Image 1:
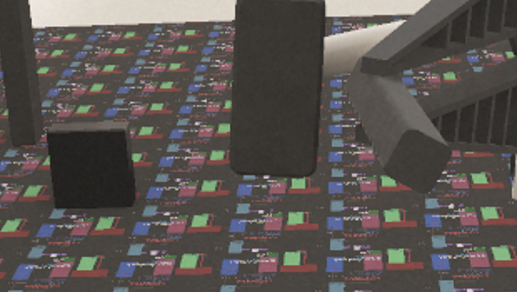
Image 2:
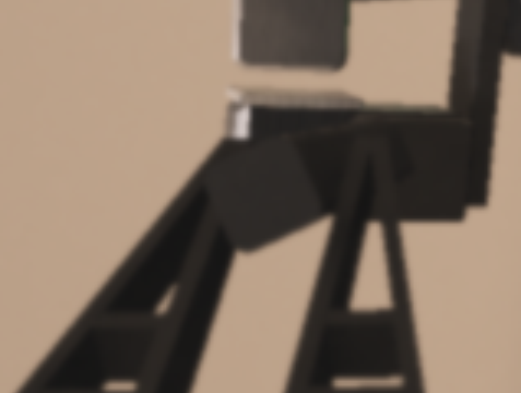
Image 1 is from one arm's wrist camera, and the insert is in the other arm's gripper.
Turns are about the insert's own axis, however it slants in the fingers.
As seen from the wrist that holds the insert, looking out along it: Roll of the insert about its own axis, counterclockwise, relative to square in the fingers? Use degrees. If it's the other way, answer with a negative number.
24

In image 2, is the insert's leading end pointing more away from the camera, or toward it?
Away

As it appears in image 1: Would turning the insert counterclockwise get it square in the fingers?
Yes
